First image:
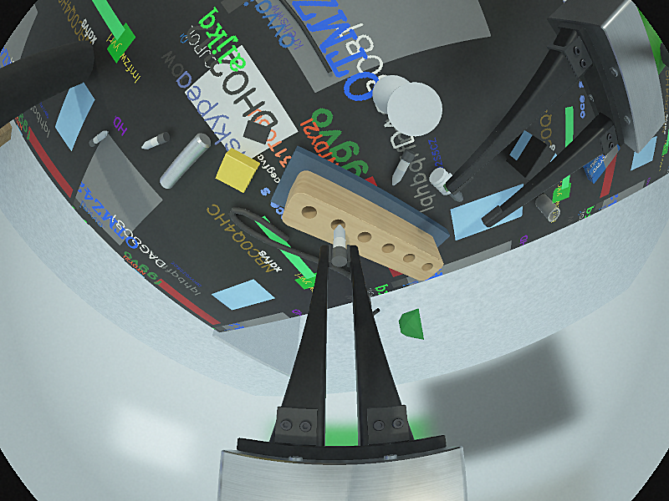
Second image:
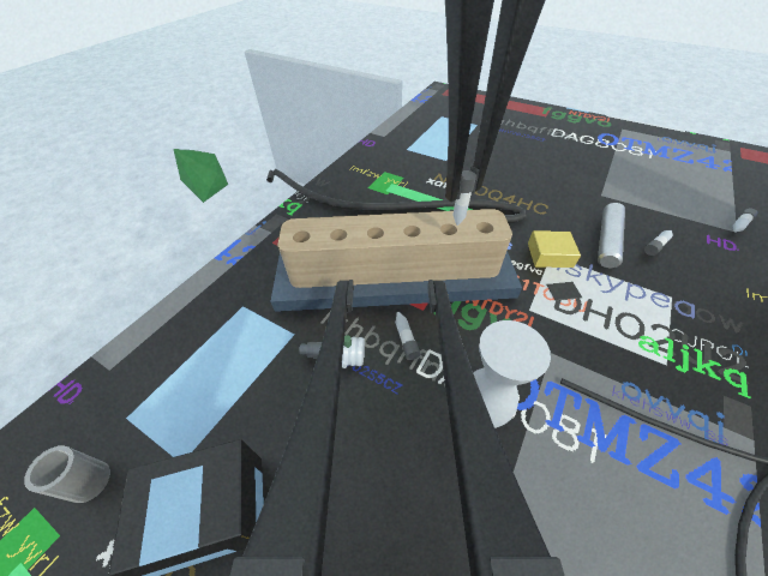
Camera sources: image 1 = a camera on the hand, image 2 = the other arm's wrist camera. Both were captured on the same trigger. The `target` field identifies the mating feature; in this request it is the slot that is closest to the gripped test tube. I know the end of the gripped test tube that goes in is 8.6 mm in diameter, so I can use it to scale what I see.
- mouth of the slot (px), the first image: (338, 225)
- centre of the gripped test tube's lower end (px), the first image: (339, 225)
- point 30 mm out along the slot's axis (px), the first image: (338, 251)
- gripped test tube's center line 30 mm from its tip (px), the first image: (339, 253)
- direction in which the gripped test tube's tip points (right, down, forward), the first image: [0.02, -0.70, 0.71]
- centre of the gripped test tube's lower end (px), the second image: (457, 224)
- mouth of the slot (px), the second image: (448, 229)
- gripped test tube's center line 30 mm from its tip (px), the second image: (465, 185)
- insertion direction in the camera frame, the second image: [0.02, 0.64, 0.77]
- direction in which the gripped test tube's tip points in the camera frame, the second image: [0.00, 0.65, 0.76]
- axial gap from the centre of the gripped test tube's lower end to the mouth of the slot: 10.9 mm
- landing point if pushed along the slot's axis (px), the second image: (455, 236)
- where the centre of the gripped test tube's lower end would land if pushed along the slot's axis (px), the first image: (339, 216)

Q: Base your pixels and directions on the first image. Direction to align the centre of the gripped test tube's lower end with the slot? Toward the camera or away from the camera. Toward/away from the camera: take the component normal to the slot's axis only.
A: away

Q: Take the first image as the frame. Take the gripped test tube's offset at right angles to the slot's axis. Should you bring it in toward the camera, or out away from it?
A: Out away from it

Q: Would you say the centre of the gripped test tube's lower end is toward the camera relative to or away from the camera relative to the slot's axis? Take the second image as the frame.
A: toward

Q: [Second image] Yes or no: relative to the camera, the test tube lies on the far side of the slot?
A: No
